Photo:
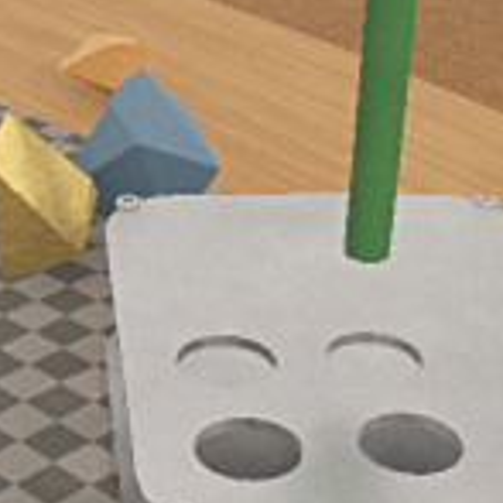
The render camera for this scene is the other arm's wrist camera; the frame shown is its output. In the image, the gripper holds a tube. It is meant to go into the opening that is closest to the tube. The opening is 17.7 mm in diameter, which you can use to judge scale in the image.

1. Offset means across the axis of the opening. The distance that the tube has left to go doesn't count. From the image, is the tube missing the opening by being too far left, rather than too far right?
Yes
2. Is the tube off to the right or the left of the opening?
It's off to the left.
